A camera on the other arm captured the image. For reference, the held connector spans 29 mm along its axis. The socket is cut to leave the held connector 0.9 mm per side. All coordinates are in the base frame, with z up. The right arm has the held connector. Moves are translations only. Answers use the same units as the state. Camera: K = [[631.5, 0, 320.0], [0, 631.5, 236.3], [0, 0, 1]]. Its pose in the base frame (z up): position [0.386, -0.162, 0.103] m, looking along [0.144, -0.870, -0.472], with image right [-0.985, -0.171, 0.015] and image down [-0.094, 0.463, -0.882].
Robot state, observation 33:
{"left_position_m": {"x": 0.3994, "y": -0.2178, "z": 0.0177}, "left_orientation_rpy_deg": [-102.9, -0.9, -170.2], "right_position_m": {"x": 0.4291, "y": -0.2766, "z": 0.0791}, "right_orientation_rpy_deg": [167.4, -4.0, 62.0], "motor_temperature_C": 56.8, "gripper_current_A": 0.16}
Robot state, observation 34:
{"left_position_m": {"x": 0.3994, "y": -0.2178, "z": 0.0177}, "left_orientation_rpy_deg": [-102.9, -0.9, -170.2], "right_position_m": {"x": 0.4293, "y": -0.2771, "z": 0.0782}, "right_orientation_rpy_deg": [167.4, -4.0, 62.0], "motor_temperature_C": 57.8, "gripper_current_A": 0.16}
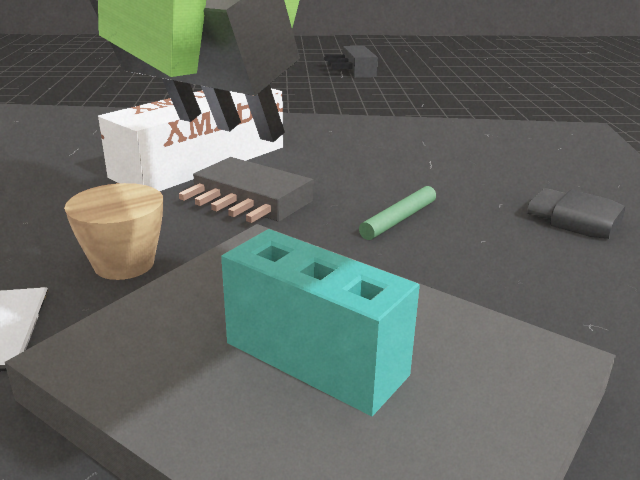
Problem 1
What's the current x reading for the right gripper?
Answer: 0.4293 m

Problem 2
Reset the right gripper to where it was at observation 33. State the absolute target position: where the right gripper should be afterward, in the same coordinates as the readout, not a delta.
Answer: {"x": 0.4291, "y": -0.2766, "z": 0.0791}
